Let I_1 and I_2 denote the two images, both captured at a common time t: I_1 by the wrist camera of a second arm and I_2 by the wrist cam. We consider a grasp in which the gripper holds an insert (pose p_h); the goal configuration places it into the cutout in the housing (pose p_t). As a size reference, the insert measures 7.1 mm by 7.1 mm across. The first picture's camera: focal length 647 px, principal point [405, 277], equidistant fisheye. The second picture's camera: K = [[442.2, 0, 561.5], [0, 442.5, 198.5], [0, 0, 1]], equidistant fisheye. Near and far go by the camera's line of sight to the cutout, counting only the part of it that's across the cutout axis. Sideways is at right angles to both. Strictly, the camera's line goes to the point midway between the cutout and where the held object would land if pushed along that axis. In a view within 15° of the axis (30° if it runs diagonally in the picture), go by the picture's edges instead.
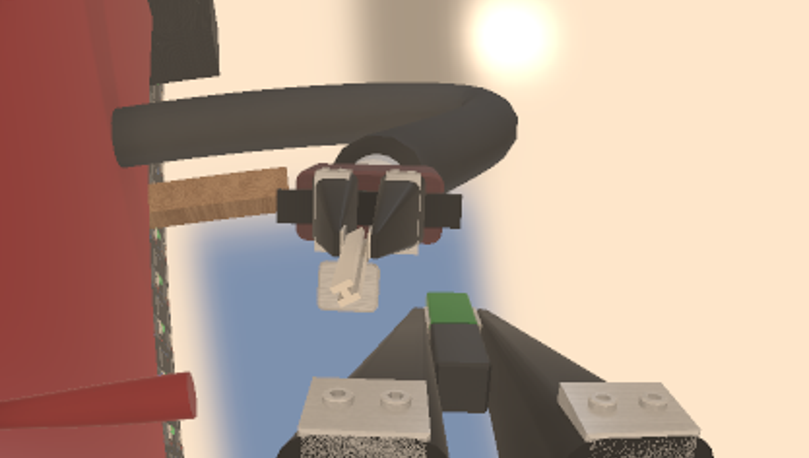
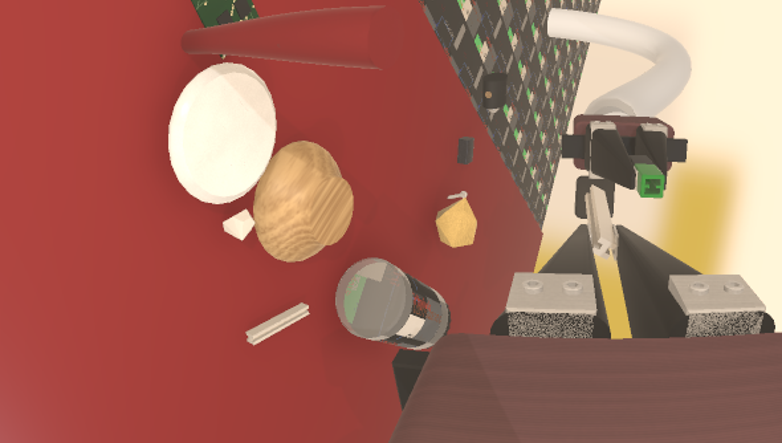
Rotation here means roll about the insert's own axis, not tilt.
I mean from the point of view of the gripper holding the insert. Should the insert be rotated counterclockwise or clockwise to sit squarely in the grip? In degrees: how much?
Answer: 28 degrees counterclockwise

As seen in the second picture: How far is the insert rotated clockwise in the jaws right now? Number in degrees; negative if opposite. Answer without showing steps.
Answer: 28

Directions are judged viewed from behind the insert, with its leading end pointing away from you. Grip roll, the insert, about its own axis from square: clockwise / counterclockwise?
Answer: clockwise

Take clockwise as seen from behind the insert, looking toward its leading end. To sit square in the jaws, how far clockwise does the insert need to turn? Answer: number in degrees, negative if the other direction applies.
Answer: -28
